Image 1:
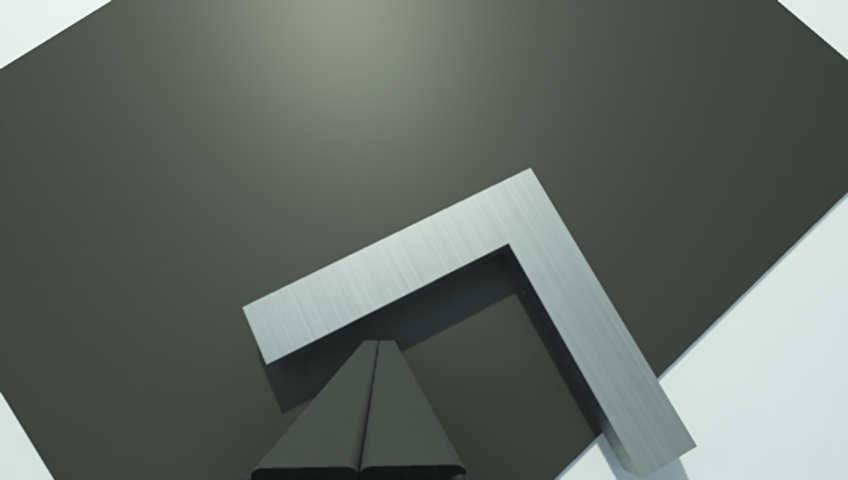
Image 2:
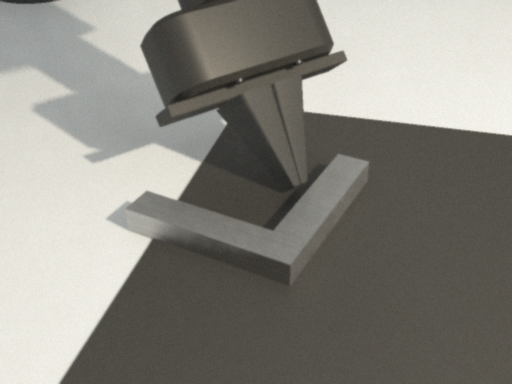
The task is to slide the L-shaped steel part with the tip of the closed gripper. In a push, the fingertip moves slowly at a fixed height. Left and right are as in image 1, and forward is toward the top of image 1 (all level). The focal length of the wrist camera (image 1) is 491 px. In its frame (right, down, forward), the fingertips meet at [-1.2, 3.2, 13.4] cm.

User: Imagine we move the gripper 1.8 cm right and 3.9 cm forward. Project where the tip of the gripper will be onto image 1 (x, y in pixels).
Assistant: [445, 218]

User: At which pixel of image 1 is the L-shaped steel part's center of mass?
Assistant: [484, 297]

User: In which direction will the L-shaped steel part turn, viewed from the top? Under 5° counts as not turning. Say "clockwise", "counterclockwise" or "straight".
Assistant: clockwise
